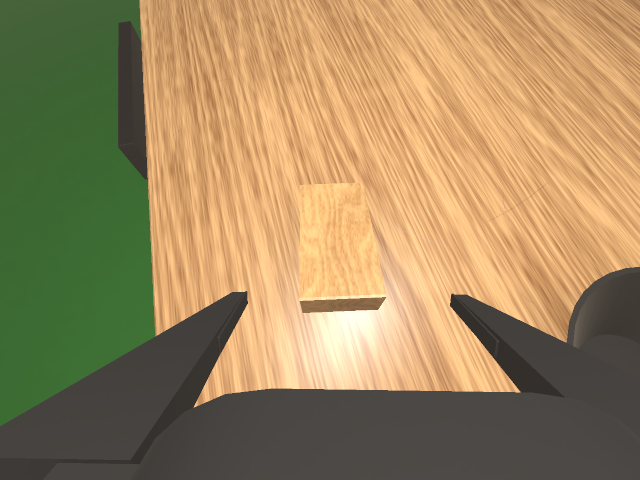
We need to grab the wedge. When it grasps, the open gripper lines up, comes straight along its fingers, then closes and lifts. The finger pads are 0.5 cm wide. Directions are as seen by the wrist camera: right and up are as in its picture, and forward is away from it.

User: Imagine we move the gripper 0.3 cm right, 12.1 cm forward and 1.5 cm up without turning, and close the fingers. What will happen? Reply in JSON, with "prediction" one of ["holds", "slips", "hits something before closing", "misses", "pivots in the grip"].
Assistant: {"prediction": "holds"}
